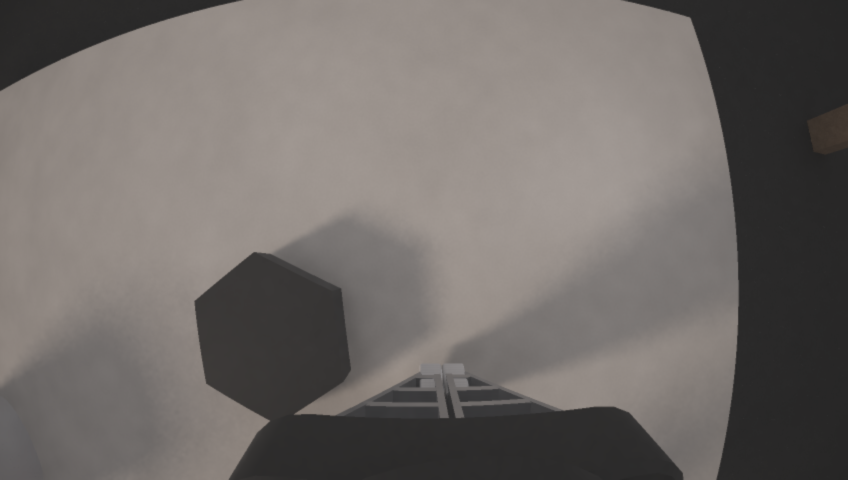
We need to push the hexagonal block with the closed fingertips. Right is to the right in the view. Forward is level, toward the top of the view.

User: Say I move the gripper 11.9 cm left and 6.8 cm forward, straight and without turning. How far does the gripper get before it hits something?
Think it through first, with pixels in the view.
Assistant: Path of the gripper's tip: (441, 384) to (181, 222)
Height above the table: 0.5 cm to 0.5 cm
After 2.7 cm, a finger hits the hexagonal block at (342, 381).
Answer: About 2.7 cm

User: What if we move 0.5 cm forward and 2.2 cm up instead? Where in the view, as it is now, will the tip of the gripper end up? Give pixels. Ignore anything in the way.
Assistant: (444, 388)

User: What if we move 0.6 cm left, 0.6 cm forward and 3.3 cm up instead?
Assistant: (429, 395)
